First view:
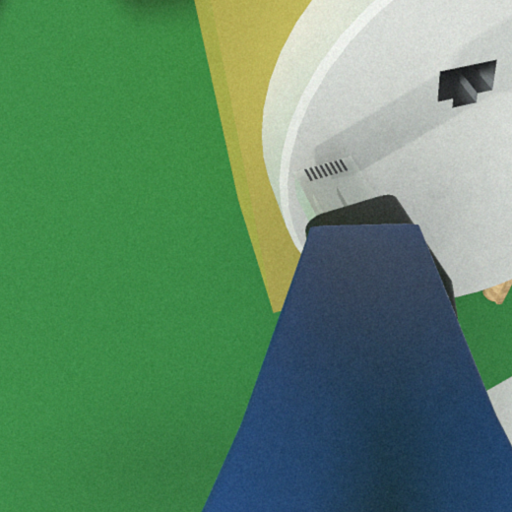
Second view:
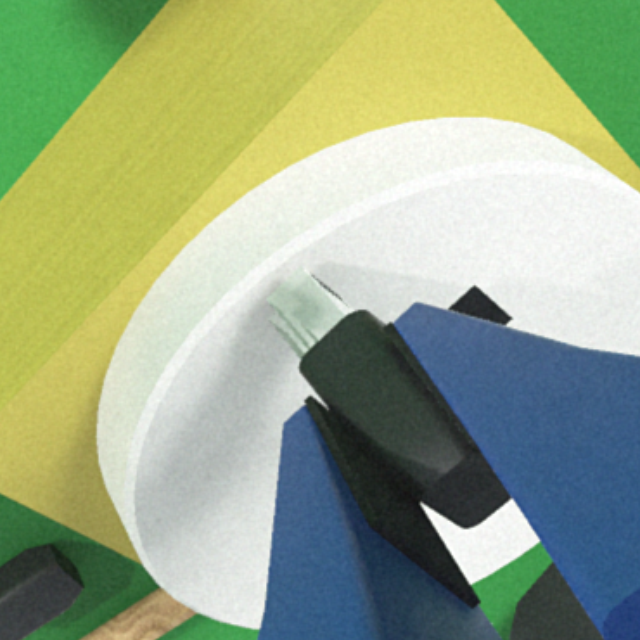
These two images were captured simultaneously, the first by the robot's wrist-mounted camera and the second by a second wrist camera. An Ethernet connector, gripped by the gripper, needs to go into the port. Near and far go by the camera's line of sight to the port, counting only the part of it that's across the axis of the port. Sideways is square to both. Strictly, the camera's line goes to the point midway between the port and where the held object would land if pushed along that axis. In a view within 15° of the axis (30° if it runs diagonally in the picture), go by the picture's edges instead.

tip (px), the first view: (323, 175)
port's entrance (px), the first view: (467, 80)
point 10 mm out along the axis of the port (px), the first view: (490, 110)
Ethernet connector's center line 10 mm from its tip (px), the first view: (341, 209)
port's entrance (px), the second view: (476, 317)
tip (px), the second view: (305, 298)
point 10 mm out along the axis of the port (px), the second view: (513, 353)
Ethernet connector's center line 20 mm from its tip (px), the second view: (376, 380)
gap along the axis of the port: 2.2 mm
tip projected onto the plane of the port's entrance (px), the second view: (298, 290)
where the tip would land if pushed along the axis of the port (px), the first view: (319, 168)
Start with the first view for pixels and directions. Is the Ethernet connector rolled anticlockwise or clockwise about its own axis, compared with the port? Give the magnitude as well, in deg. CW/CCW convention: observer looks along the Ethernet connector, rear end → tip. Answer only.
0°
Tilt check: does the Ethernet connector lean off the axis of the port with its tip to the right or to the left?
left
